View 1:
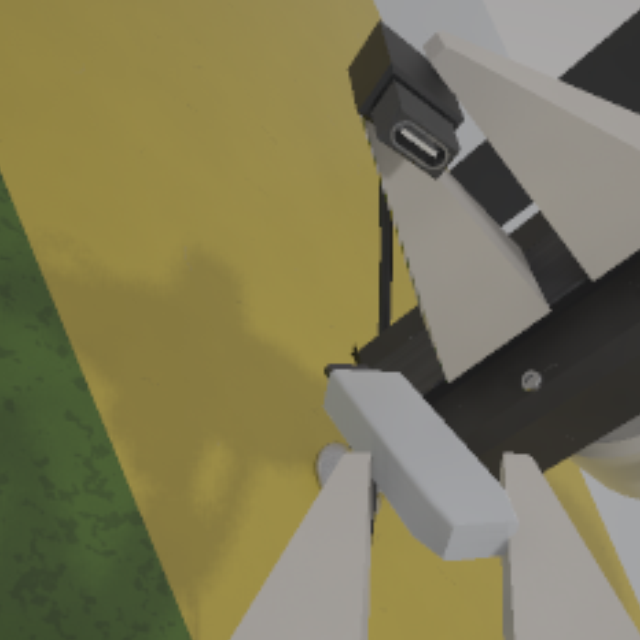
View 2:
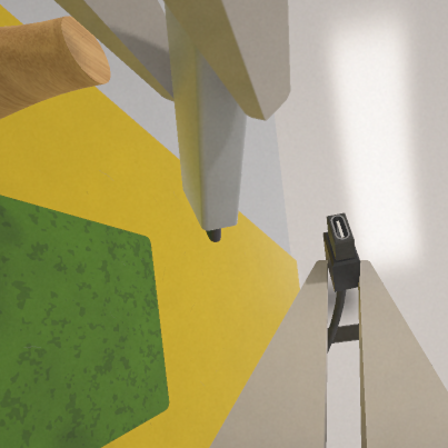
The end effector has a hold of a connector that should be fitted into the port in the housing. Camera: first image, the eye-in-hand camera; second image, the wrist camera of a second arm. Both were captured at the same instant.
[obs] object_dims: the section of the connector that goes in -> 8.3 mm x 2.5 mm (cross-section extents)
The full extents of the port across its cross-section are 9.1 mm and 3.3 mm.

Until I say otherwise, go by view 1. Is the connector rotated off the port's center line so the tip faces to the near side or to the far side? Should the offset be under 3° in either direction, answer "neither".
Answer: Far side
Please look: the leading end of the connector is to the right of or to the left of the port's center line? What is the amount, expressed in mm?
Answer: 18.5 mm left
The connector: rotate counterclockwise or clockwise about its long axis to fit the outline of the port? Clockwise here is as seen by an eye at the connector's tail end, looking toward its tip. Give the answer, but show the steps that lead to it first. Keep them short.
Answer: Across its tip, its midline runs from [345, 377] to [347, 363]
Matched to the port, that would run from [342, 376] to [350, 364]
So it's rolled about 19° counterclockwise
Final answer: Clockwise
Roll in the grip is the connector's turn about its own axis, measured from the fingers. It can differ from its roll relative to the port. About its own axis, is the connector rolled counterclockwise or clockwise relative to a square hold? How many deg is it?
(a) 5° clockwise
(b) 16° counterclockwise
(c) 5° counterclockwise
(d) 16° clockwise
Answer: d
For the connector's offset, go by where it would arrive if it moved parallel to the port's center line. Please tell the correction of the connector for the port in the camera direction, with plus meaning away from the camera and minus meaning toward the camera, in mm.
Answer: -27.2 mm
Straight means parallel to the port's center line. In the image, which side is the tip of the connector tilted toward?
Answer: Left
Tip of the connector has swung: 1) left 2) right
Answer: 1
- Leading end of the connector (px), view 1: [346, 370]
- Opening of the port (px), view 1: [420, 145]
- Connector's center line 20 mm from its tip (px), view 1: [394, 430]
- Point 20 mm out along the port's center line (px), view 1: [442, 224]
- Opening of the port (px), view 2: [340, 227]
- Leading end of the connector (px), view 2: [210, 229]
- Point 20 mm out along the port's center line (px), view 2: [337, 167]
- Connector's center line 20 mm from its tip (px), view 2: [209, 155]
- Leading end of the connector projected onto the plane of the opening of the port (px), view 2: [231, 267]
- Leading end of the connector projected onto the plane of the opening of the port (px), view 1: [338, 312]
